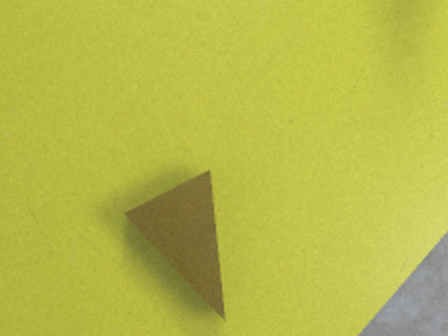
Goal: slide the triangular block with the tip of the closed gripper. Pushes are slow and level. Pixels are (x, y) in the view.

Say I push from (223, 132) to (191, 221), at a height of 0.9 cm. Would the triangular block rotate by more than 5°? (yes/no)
no
